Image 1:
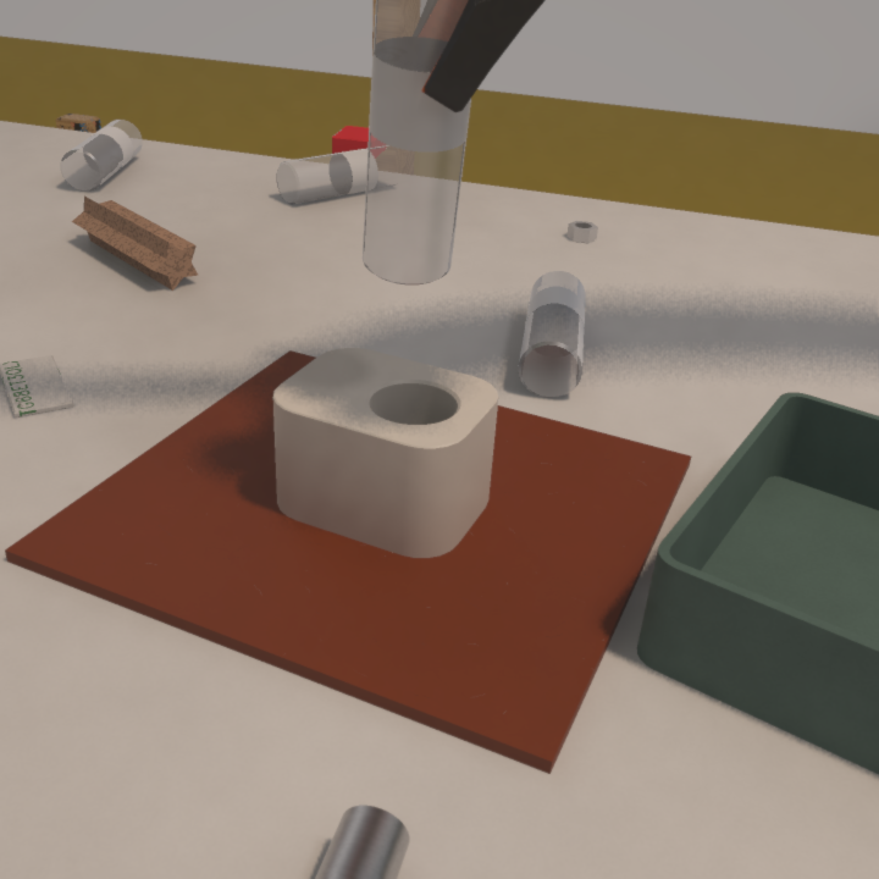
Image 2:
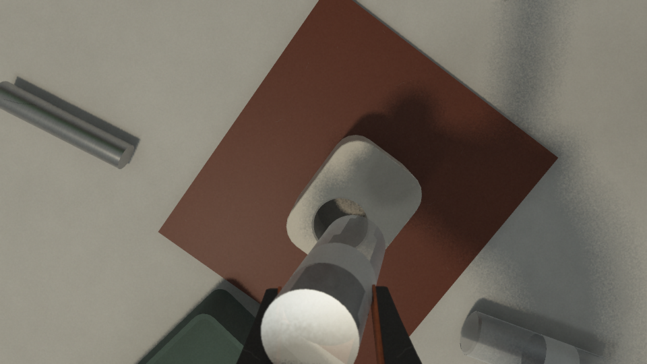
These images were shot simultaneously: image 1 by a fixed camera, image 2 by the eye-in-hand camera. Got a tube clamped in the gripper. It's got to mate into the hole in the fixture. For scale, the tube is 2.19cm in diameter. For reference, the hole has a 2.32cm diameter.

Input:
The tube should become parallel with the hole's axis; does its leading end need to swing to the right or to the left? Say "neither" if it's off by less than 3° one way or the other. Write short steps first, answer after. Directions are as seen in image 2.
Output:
Leading end at [354, 244]
50 mm back along its center line: [325, 303]
If it were straight, that would be at [358, 302]
The difference has a component of 32.6 px to the left
At about 3.99 px/mm, that's 32.6 / 3.99 = 8.2 mm
Its back end leans asin(8.2 / 50) = 9° that way, so its leading end points to the right
Answer: left
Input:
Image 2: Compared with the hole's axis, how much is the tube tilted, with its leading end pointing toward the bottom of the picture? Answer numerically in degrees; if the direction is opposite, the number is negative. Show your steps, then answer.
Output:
Leading end at [354, 244]
50 mm back along its center line: [325, 303]
If it were straight, that would be at [358, 302]
The difference has a component of 2.3 px toward the bottom of the picture
At about 3.78 px/mm, that's 2.3 / 3.78 = 0.6 mm
Its back end leans asin(0.6 / 50) = 1° that way, so its leading end points toward the top of the picture
Answer: -1
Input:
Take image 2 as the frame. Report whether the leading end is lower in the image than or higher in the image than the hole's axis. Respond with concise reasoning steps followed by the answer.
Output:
Leading end at [354, 244], hole at [340, 225]
Gap along the axis ≈ 36.0 mm
Pushed straight in, it lands at [352, 220]
Its miss has a component of 5.5 px toward the top of the picture
Scale that way ≈ 2.3 px/mm
Offset = 5.5 / 2.3 = 2.4 mm
Answer: higher
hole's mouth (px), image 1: [413, 401]
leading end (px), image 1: [406, 264]
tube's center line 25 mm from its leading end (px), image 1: [414, 168]
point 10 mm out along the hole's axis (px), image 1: [415, 367]
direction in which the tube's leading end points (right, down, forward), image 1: [-0.10, 0.76, 0.64]
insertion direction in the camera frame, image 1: [-0.05, 0.86, 0.51]
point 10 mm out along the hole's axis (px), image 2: [340, 231]
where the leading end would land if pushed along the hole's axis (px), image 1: [401, 392]
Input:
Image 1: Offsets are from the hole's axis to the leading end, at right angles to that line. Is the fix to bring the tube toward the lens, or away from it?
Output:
Toward the lens, 4.4 mm.
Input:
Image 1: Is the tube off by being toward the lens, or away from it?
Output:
Away from the lens, 4.4 mm.
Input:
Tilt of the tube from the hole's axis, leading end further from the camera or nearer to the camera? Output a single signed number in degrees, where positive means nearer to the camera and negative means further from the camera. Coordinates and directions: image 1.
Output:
-9
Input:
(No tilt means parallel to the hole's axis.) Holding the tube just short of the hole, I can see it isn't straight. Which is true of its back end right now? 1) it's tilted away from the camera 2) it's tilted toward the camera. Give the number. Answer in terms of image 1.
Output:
2
